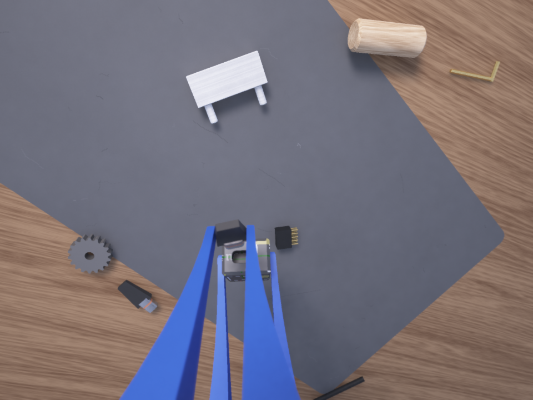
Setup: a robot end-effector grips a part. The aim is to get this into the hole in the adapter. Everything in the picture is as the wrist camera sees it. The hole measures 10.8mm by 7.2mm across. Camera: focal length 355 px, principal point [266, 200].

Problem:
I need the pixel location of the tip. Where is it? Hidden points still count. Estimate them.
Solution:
[234, 242]

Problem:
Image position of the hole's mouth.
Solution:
[241, 256]

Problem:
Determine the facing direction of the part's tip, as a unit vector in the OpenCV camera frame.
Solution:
[-0.01, 0.31, 0.95]

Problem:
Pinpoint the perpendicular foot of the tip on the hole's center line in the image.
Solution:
[238, 248]

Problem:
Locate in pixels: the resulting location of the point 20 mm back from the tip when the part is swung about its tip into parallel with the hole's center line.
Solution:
[230, 233]

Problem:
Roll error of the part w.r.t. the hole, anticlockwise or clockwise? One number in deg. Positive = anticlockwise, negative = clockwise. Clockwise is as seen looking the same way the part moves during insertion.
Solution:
+10

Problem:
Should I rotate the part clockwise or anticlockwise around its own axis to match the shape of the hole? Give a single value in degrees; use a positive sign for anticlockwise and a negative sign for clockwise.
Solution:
-10

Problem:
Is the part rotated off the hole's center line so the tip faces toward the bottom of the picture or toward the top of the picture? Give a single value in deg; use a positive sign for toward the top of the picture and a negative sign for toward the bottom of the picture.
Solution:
0

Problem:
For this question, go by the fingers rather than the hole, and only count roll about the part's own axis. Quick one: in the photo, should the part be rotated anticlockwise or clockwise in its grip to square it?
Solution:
It should be rotated clockwise in its grip.

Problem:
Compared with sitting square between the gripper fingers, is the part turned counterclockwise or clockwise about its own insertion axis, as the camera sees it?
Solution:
Counterclockwise

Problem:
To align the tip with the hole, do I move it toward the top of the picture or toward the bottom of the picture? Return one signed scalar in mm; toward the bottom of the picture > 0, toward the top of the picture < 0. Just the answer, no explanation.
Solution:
+3.6

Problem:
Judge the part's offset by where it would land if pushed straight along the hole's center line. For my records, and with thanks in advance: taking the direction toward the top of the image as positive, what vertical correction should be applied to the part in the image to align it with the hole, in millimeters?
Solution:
-3.6 mm

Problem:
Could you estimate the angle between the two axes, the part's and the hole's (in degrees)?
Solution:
0
